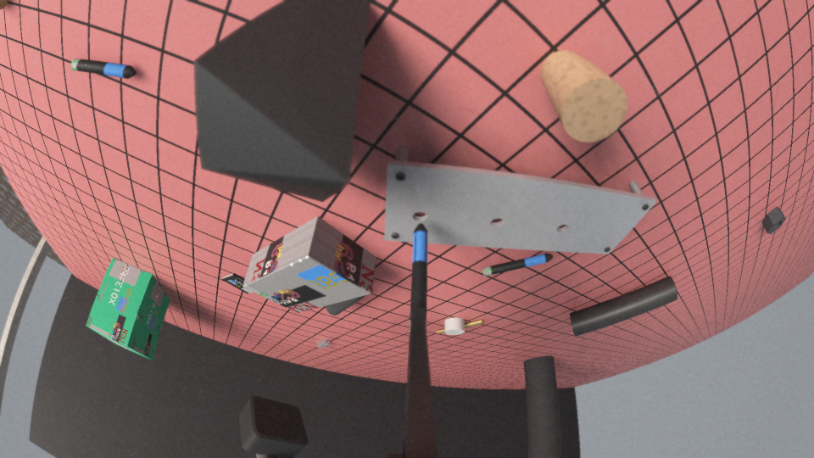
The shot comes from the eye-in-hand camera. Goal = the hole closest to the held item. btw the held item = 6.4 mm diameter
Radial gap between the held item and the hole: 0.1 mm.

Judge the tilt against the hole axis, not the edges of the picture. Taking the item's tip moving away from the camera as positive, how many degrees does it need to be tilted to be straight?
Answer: 3°
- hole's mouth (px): (419,216)
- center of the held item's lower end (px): (420,224)
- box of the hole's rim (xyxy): [412, 212, 426, 221]
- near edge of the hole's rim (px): (419,212)
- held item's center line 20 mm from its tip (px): (419,264)
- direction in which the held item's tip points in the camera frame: [0.05, -0.83, 0.56]
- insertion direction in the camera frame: [0.03, -0.80, 0.60]
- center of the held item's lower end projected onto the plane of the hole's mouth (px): (420,216)
